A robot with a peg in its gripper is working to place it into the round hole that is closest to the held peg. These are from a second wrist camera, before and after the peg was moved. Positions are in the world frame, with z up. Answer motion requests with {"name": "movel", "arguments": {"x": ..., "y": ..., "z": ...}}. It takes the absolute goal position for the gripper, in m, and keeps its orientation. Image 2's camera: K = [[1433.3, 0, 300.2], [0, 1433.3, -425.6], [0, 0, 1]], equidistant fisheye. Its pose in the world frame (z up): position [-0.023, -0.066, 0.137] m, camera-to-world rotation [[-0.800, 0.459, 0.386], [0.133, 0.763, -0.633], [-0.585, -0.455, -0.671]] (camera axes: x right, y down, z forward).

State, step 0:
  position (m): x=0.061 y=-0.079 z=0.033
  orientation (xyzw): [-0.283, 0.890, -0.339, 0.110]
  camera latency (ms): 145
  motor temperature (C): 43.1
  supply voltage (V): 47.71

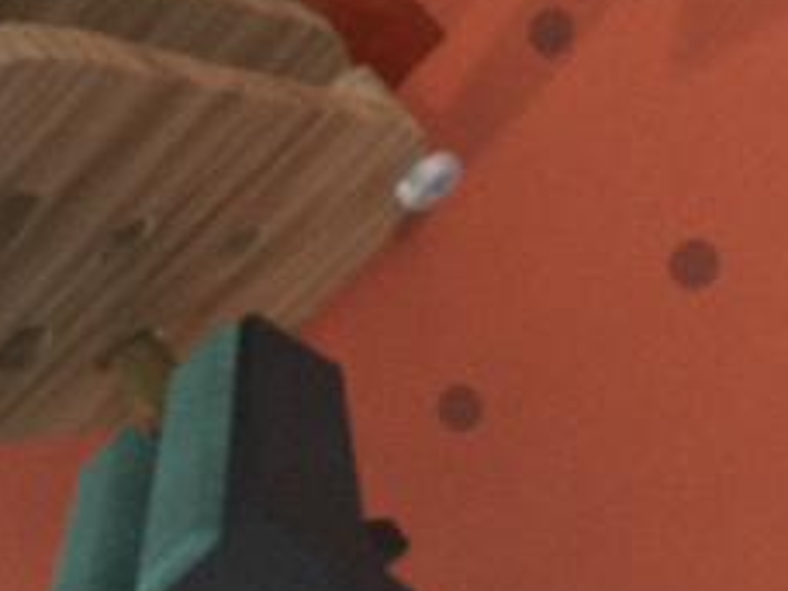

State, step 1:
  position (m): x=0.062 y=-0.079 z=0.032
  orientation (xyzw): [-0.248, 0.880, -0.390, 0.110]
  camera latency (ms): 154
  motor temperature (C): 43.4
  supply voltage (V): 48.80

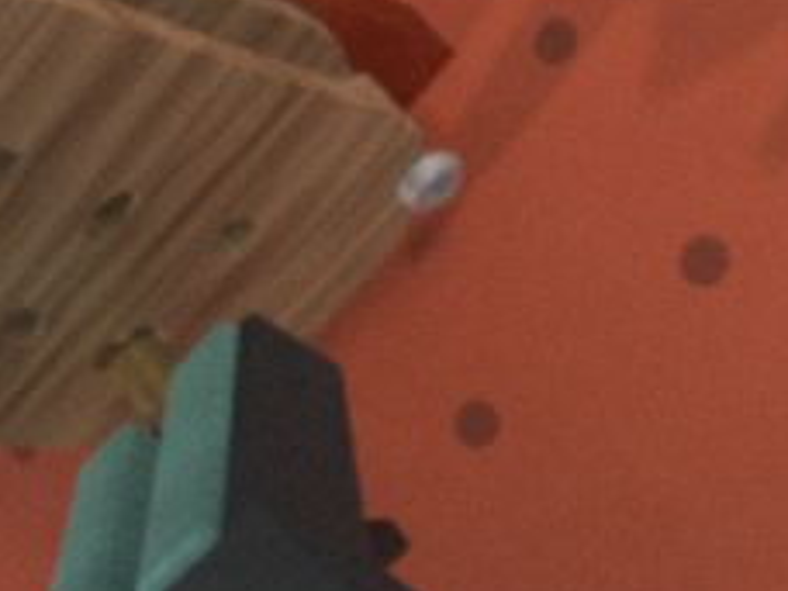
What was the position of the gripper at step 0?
x=0.061 y=-0.079 z=0.033
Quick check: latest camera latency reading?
154 ms
